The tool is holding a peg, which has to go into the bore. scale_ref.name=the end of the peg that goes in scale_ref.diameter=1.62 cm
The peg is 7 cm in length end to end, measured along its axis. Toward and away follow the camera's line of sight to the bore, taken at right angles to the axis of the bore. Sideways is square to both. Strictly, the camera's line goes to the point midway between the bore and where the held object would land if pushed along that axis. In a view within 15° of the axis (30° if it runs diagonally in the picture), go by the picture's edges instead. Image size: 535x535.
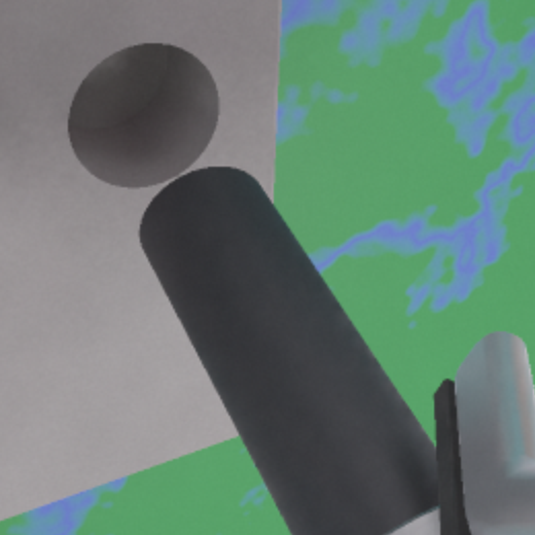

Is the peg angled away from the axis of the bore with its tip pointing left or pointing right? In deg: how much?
6° right
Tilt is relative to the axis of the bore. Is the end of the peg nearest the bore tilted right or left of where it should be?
right
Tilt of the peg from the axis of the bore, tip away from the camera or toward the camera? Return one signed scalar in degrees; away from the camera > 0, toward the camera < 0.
-4
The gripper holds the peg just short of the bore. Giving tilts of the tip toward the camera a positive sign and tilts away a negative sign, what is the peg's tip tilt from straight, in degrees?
+4°
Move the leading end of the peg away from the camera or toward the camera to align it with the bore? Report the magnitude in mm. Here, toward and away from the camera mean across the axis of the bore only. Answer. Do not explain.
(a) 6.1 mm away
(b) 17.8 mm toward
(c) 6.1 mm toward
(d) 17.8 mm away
c
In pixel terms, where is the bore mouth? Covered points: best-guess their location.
[146, 118]
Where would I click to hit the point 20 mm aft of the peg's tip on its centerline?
[264, 321]
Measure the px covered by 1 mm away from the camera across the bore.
6.9
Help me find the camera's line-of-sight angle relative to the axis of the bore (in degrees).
34
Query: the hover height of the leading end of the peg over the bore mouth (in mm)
12.7
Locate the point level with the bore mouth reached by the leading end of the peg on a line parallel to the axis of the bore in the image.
[158, 161]
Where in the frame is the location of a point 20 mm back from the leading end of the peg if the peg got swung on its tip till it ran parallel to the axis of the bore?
[274, 304]
